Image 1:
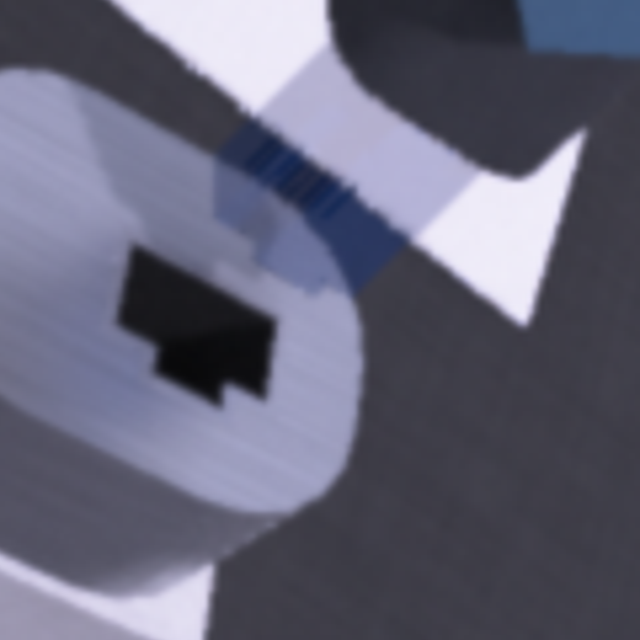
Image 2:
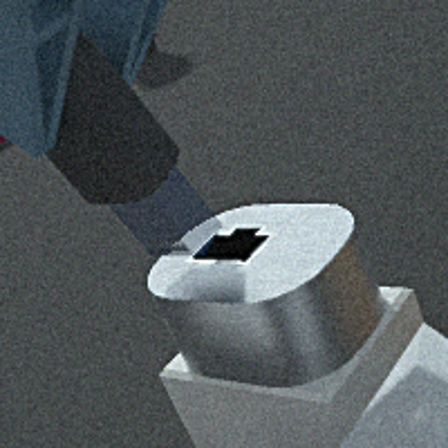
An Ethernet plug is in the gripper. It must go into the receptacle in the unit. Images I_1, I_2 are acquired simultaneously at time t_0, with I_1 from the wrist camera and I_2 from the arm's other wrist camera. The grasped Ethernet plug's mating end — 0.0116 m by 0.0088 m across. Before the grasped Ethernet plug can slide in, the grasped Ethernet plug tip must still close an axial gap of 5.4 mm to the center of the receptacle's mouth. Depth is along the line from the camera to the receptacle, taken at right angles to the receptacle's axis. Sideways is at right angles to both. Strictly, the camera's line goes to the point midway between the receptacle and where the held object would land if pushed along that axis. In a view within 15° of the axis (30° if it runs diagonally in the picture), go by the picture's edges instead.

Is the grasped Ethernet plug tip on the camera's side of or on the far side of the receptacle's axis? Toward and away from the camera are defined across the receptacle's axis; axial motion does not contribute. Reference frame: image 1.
Far side

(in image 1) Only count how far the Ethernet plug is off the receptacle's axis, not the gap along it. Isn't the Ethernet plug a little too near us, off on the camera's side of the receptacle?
No

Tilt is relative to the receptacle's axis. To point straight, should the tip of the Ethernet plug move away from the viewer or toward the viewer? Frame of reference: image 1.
away

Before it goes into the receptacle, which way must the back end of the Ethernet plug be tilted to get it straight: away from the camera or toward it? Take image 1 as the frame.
The back end must be tilted 14° toward the camera.

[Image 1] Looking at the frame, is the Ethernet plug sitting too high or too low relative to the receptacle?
Too high

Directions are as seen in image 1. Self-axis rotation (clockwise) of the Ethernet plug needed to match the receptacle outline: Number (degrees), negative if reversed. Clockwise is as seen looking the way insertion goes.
0

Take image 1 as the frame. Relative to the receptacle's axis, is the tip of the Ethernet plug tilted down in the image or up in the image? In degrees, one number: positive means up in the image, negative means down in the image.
-5

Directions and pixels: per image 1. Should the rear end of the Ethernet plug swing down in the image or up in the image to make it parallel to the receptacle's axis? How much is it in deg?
Down, 5°
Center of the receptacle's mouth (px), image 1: (198, 322)
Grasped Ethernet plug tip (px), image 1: (279, 228)
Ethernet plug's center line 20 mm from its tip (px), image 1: (477, 35)
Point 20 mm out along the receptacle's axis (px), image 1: (380, 181)
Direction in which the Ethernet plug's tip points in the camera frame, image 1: [-0.68, 0.67, 0.31]
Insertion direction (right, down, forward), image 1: [-0.65, 0.54, 0.53]
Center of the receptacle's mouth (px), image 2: (230, 247)
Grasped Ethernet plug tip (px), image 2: (187, 241)
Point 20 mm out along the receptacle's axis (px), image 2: (183, 142)
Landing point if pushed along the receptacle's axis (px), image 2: (200, 269)
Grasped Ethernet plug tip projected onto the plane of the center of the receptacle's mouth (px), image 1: (233, 264)

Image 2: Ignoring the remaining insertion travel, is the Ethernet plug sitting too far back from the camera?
No.

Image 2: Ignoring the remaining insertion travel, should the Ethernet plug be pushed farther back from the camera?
Yes.

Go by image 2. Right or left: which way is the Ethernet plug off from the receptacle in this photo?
It's off to the left.
